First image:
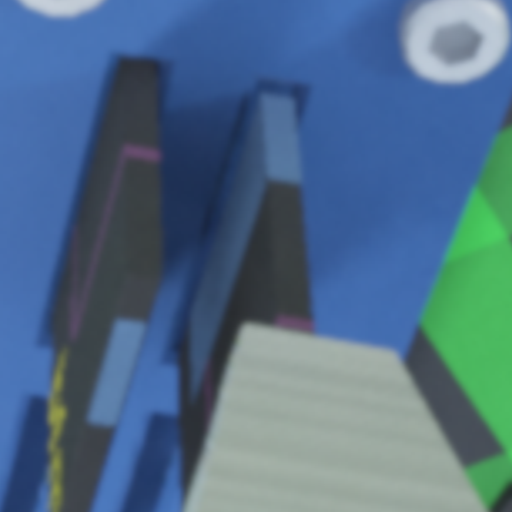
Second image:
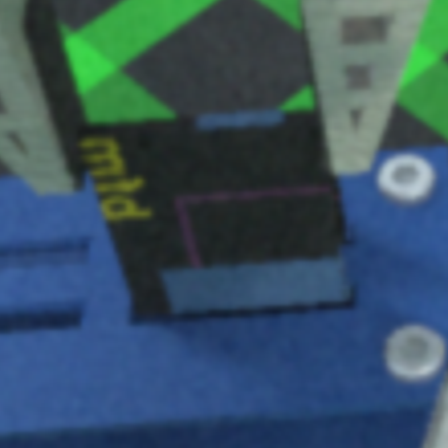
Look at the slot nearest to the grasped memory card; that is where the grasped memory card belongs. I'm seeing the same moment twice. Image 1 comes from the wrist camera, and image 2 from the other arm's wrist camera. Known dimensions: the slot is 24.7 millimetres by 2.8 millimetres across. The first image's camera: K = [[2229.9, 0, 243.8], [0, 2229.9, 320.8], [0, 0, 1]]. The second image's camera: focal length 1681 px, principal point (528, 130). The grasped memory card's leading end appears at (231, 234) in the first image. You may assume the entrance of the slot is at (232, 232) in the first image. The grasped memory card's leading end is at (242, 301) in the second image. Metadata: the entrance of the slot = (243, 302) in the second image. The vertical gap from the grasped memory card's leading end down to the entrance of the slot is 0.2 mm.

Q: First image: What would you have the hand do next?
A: It's lined up and straight, so push it straight in.
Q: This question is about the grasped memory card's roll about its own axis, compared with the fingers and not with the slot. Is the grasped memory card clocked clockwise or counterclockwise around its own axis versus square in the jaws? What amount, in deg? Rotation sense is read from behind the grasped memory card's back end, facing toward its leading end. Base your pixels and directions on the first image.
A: 0°
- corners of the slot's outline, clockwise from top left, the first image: (257, 84), (300, 91), (209, 364), (170, 358)
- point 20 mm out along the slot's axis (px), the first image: (246, 451)
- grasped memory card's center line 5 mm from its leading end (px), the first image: (234, 285)
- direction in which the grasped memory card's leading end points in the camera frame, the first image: [-0.04, -0.69, 0.72]
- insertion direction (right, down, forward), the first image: [-0.05, -0.69, 0.72]
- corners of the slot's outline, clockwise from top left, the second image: (135, 300), (350, 284), (351, 304), (134, 320)
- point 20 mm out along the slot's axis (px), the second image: (217, 197)
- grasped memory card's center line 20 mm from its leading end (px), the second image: (216, 195)
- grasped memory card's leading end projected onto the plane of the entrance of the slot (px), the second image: (242, 302)
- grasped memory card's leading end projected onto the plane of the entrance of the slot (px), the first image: (231, 232)
